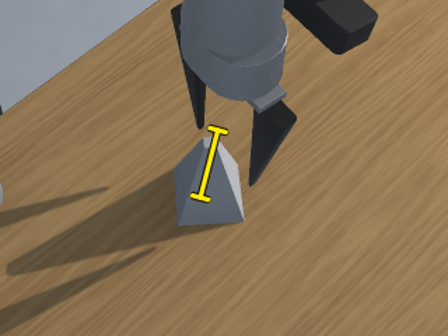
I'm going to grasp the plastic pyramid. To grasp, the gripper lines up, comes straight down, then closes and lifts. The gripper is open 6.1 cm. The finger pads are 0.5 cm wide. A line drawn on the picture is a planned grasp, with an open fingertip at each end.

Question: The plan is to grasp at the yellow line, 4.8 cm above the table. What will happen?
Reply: It's held firmly, and lifts cleanly.
